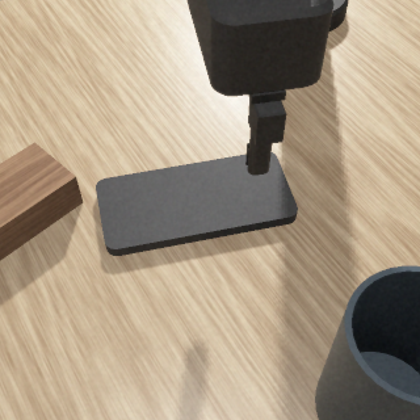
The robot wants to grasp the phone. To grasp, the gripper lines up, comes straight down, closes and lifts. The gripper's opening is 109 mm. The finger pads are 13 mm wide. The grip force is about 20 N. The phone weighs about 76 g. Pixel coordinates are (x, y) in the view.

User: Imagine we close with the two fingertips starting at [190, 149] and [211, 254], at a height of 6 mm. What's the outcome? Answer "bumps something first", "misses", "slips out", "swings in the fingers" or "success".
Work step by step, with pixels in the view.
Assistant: Way in: clear.
The fingers overlap it by 3 mm from their tips.
Width at the pads: 72 mm
Once gripped, the pads press on it about 5° from head-on.
Weight: about 76 g
Center of mass: [195, 200], 4 mm horizontally from the middle of where it's gripped
The pads can hold that.
Answer: success
